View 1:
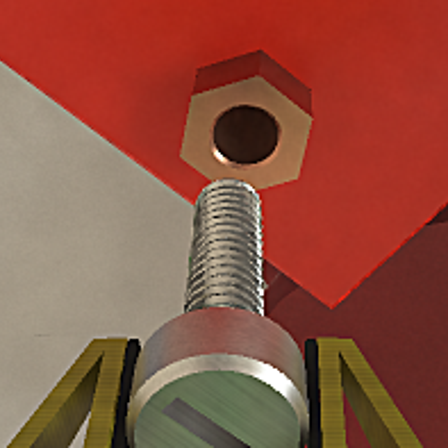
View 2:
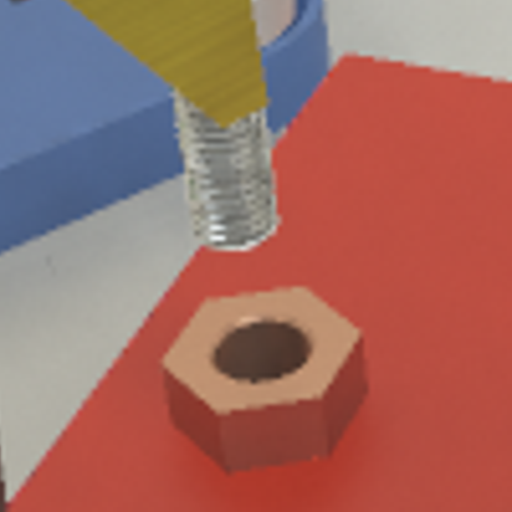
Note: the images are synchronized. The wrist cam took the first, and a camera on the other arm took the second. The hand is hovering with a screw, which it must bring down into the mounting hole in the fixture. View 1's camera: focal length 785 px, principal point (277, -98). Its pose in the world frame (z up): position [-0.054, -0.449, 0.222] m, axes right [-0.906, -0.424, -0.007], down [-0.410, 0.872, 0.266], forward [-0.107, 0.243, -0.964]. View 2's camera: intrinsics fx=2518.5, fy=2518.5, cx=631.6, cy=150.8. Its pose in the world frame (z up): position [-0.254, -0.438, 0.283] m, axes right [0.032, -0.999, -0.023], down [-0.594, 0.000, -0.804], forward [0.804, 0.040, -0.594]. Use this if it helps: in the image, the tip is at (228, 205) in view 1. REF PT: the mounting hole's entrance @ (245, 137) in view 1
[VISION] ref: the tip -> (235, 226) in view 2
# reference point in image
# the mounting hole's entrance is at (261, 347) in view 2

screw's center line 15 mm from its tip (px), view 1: (224, 300)
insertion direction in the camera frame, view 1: [0.01, -0.27, 0.96]
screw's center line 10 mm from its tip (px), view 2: (224, 140)
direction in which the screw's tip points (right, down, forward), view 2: [0.01, 0.78, 0.62]
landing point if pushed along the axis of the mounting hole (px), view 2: (252, 340)
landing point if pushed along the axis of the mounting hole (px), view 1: (235, 140)
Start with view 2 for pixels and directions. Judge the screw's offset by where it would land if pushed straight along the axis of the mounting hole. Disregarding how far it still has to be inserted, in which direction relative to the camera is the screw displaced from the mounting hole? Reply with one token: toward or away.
away
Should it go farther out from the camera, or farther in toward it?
Farther in toward the camera, 1.3 mm.
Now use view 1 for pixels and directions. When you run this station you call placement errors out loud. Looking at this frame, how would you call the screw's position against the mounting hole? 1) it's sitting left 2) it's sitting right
1
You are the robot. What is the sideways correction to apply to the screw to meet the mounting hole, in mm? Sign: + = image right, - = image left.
+1.4 mm
